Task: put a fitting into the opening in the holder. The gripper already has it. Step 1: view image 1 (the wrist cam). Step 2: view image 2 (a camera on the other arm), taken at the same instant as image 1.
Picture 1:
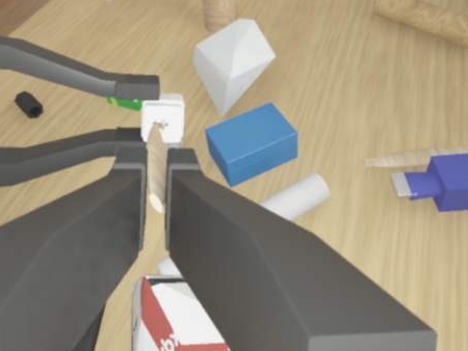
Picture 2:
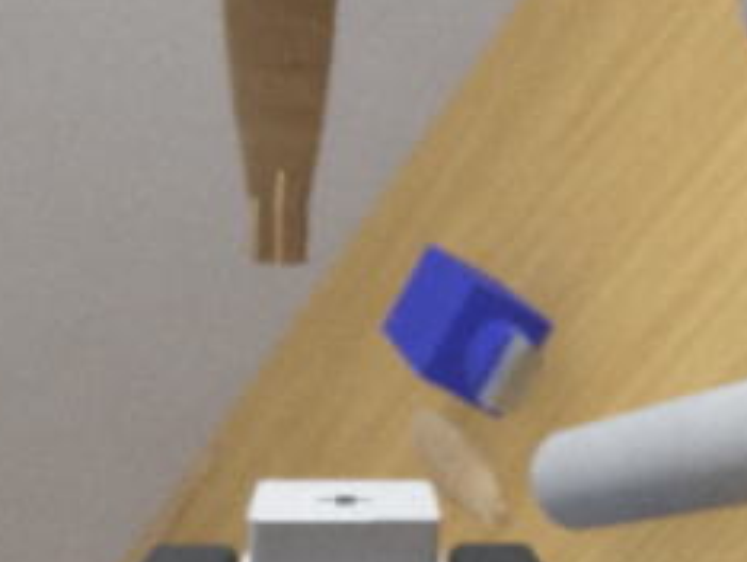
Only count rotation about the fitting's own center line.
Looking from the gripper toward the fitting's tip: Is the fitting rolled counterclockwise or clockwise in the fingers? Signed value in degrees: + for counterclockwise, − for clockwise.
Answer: +29
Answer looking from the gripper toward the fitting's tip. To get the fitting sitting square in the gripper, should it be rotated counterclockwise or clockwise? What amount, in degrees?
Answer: clockwise, 29°
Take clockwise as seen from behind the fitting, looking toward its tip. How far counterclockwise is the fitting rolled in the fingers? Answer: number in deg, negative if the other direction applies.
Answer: +29
